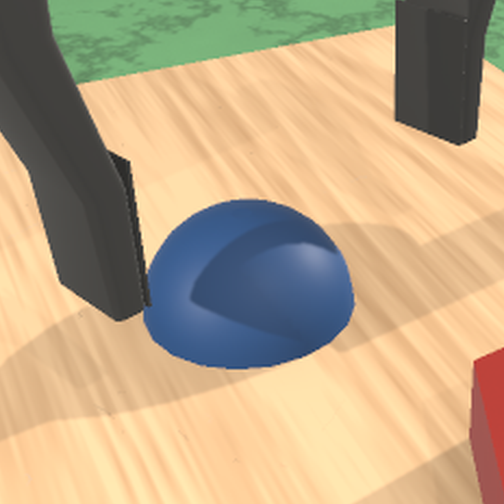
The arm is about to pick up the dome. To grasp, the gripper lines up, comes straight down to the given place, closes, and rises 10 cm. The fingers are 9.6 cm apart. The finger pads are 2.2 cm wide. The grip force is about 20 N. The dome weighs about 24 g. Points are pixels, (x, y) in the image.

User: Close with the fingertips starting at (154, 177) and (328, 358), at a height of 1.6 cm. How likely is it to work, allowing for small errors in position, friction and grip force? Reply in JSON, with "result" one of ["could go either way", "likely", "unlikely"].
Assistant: {"result": "could go either way"}
